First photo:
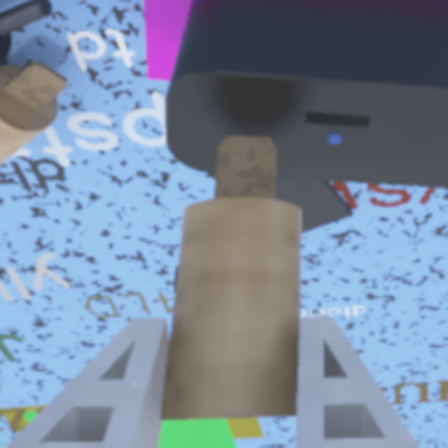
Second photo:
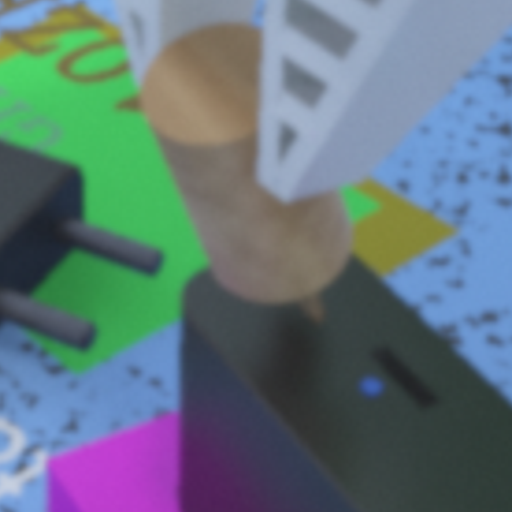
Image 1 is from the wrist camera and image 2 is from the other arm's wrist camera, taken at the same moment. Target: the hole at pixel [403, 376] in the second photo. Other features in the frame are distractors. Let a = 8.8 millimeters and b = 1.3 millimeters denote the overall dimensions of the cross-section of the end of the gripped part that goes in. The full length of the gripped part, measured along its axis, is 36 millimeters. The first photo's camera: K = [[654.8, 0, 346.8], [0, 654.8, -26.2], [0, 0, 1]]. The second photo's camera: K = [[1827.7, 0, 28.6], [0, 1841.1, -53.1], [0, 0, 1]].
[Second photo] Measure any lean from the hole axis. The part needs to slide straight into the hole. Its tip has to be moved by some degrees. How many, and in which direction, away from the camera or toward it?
15.3 degrees, toward the camera.
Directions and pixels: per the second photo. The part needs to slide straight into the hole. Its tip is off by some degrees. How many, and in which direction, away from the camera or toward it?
15.3 degrees, away from the camera.
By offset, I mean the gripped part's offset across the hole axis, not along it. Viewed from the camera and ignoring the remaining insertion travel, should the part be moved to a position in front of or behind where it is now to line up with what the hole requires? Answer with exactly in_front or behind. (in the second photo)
in_front
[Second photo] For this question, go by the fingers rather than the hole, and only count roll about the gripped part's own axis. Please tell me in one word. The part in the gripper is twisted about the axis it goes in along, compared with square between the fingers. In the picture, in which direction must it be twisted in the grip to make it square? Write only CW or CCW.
CCW
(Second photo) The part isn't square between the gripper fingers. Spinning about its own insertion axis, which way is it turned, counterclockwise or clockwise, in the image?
clockwise
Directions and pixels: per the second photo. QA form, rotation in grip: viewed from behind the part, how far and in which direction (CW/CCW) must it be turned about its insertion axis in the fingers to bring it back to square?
8.4° CCW
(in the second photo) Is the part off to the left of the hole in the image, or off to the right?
It's off to the left.
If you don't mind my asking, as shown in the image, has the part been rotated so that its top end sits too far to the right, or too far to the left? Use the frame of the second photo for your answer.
Its top end sits 15.0° too far to the left.
